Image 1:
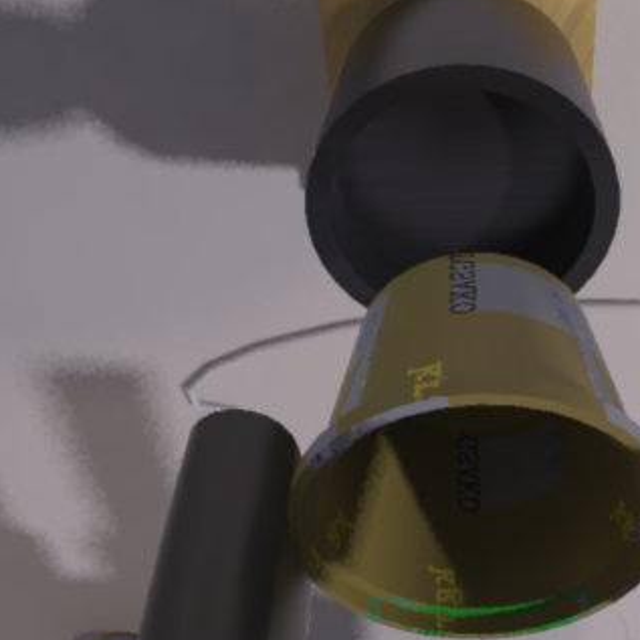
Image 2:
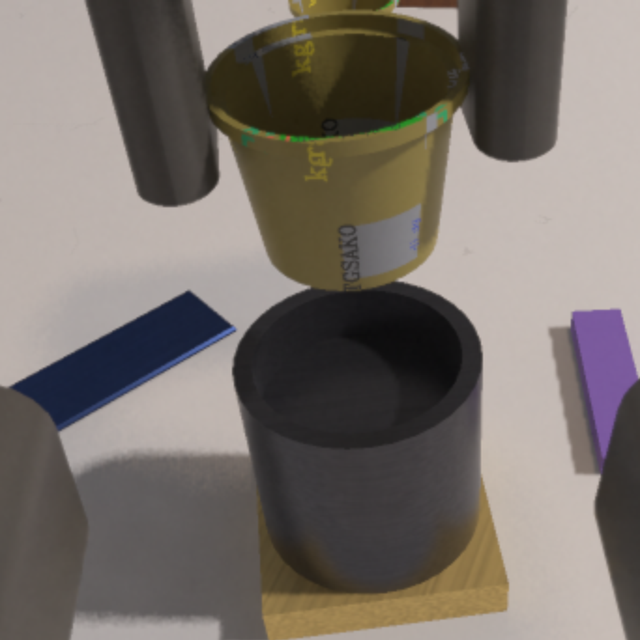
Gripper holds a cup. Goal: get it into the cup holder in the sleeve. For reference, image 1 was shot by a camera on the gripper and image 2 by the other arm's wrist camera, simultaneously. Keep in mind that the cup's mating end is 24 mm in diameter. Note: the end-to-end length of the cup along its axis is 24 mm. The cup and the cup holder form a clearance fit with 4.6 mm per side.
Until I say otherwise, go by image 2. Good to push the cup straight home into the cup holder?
Yes. It's lined up and straight, so slide it straight in.
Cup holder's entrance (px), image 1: (462, 212)
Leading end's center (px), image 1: (474, 350)
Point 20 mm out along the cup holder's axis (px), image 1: (464, 307)
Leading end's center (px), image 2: (351, 236)
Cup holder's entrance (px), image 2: (356, 356)
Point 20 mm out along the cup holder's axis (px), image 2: (345, 253)
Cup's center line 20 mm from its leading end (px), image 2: (338, 103)
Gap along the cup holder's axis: 24.5 mm
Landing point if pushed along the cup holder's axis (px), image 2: (363, 365)
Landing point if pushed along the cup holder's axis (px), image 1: (470, 227)
